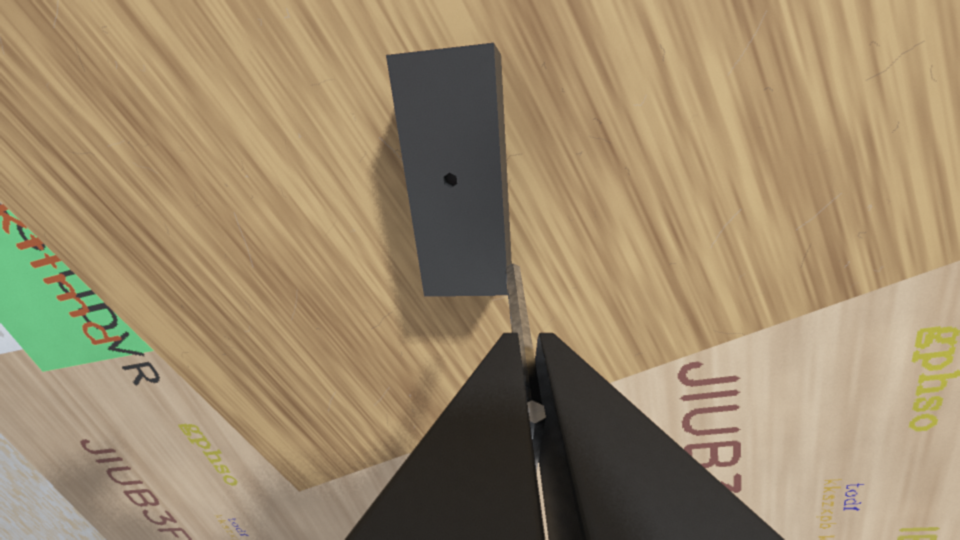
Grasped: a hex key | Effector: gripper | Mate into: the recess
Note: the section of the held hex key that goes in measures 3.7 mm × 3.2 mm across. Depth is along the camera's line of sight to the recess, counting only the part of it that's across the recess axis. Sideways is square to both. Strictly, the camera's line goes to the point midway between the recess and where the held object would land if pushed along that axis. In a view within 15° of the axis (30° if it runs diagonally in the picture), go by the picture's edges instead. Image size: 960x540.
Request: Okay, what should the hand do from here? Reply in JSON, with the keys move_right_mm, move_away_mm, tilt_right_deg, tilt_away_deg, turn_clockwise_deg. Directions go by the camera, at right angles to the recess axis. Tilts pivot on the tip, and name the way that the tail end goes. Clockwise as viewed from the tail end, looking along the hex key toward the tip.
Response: {"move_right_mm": -23.1, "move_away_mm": -7.3, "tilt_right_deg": -10, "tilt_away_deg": -6, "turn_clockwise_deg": -5}
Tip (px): [512, 269]
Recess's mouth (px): [450, 180]
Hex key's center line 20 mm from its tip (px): [520, 328]
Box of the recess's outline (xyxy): [443, 172, 457, 187]
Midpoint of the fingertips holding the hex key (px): [524, 365]
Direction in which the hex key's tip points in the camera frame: [0.00, -0.55, 0.83]
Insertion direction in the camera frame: [0.13, -0.40, 0.91]
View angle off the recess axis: 15.7°
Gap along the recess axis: 21 mm
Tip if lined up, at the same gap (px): [431, 197]
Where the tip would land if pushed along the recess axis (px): [516, 239]
